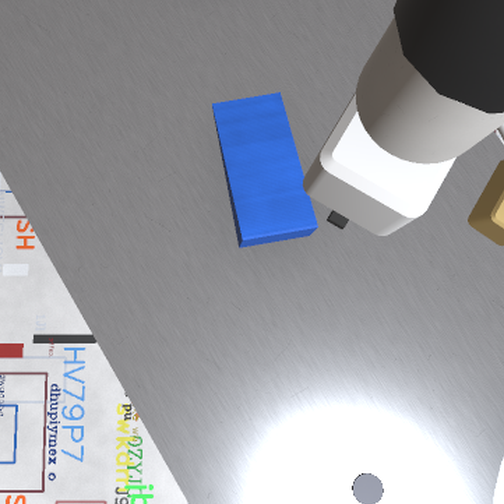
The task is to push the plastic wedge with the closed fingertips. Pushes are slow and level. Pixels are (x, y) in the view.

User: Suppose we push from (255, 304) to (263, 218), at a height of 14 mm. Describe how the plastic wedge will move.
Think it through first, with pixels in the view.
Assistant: In the view, it goes mostly up.
The center of mass is at (265, 185).
The push's line passes through the center of mass.
Pushing up, through the center of mass, slides it with almost no turn.
Answer: It slides along with almost no turn.
